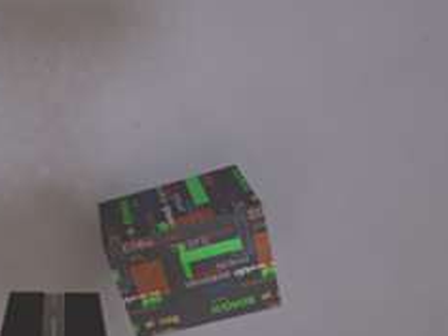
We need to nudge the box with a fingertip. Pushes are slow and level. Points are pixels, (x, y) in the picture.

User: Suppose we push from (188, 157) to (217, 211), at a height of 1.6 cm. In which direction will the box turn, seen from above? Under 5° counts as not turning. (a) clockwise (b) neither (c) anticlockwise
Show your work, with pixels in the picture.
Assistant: In the picture, it goes mostly down.
The center of mass is at (186, 252).
The push's line passes right of the center of mass.
Pushing down, right of the center of mass, turns it clockwise.
Answer: a
